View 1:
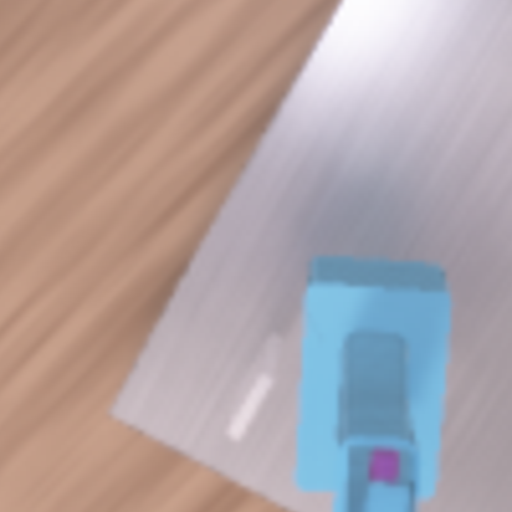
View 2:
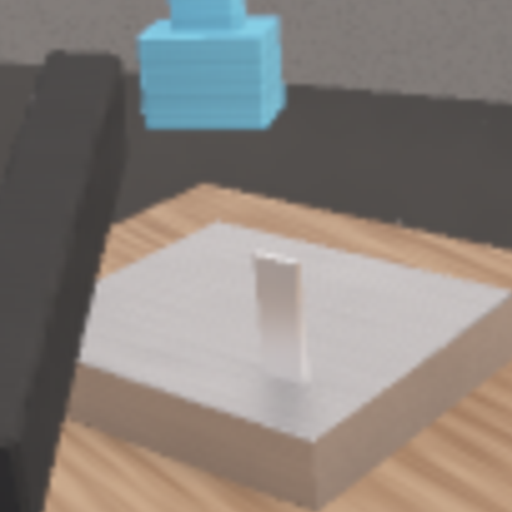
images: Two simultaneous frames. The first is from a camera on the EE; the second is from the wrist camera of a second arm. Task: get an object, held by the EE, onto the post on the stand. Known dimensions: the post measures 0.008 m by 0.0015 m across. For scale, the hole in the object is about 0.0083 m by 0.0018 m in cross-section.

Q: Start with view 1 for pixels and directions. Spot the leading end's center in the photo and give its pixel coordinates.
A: [371, 355]
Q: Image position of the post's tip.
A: [249, 407]
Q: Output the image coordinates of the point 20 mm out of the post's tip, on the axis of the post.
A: [237, 460]
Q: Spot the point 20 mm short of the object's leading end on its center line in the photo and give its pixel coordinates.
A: [372, 409]
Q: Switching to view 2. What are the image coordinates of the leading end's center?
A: [215, 116]
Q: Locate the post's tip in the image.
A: [276, 257]
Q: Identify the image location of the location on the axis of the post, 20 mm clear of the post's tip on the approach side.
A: [267, 133]
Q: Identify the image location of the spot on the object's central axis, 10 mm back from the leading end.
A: [210, 54]
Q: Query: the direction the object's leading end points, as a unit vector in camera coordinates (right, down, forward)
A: [0.05, 0.92, 0.38]
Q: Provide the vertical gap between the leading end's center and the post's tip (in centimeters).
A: 1.9 cm
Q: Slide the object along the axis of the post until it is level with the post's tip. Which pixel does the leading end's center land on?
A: [224, 225]
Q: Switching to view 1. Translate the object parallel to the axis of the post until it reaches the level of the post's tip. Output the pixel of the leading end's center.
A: [370, 314]
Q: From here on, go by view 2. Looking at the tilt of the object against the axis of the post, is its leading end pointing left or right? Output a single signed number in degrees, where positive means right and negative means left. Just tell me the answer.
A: 0
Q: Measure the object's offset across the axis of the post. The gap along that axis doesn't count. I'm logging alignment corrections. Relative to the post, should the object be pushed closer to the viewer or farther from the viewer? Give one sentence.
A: It should be pushed closer to the viewer.
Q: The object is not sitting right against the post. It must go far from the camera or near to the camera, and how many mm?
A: Near to the camera, by 15 mm.
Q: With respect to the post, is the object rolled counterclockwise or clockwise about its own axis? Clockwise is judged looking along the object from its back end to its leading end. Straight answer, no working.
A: counterclockwise
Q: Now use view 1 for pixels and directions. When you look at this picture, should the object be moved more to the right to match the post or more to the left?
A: left
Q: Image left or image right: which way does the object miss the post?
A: Image right
